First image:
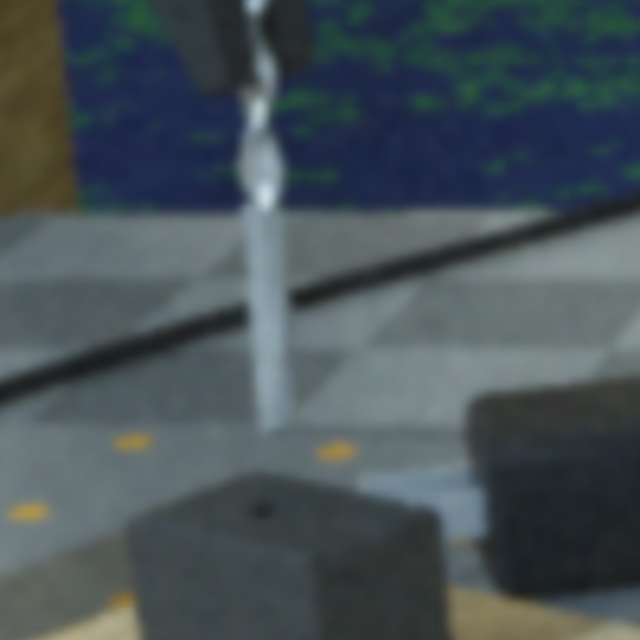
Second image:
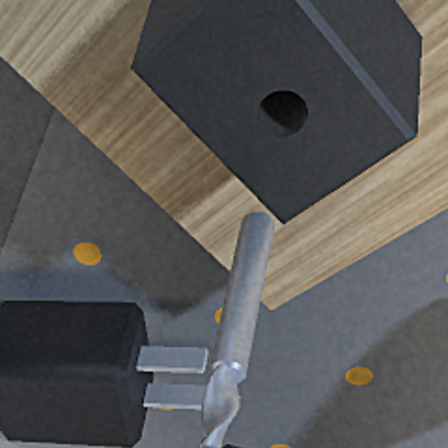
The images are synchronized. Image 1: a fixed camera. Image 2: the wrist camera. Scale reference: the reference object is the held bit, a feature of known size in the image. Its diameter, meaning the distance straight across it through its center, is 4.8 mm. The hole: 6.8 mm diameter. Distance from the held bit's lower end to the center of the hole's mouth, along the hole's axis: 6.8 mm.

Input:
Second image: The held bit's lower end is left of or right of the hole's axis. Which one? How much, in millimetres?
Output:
Left, 0.8 mm
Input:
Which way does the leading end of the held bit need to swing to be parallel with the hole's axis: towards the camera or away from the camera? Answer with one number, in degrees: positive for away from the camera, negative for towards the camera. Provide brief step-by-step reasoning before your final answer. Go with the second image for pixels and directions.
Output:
If it were straight, the held bit would be seen about 39° from end-on
It's seen about 41° from end-on
Its back end leans 41 - 39 = 2° away from the camera, so its leading end points towards the camera
Answer: +2
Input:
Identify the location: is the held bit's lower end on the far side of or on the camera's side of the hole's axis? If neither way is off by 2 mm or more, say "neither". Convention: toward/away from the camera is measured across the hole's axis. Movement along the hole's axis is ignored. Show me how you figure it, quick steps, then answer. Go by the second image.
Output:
The second image: leading end at [258, 223], hole at [282, 114]
The first image: leading end at [278, 426], hole at [272, 508]
Let g be the gap along the axis, d the offset away from the second image's camera, and s the offset to the right in the second image
s ≈ -0.8 mm
In the second image it looks 14.0 mm out along the axis: 0.55 g + 0.83 d = 14.0
In the first image it looks 10.2 mm out along the axis: 0.95 g + 0.3 d + 0.02 s = 10.2
Solving: g = 6.9 mm, d = 12.3 mm
Answer: Far side
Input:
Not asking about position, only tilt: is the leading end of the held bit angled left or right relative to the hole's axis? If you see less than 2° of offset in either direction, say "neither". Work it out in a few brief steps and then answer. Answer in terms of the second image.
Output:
Leading end at [258, 223]
30 mm back along its center line: [225, 385]
If it were straight, that would be at [231, 382]
The difference has a component of 5.7 px left
At about 7.87 px/mm, that's 5.7 / 7.87 = 0.7 mm
Its back end leans asin(0.7 / 30) = 1° that way, so its leading end points right
Answer: neither
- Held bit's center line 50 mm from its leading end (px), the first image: [251, 33]
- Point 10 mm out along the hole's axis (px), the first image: [264, 431]
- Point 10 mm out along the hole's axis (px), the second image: [274, 162]
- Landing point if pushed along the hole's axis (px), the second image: [263, 191]
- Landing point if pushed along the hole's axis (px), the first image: [283, 478]
